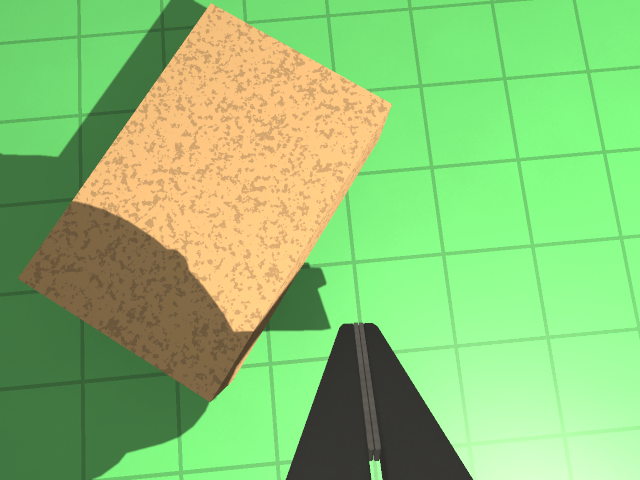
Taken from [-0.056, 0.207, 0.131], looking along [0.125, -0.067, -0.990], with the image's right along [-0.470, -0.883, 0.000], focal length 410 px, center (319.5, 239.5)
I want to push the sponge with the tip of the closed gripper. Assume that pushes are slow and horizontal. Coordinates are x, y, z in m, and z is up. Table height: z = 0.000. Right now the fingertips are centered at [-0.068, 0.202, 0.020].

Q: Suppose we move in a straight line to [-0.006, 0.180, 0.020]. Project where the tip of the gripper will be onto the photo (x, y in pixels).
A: [320, 98]

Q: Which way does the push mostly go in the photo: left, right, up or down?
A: up

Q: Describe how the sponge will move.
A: It slides, and turns counterclockwise by about 20° (seen from above).

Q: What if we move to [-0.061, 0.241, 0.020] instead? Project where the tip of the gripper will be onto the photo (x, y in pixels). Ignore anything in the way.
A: [213, 374]

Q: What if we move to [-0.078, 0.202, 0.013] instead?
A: [373, 359]
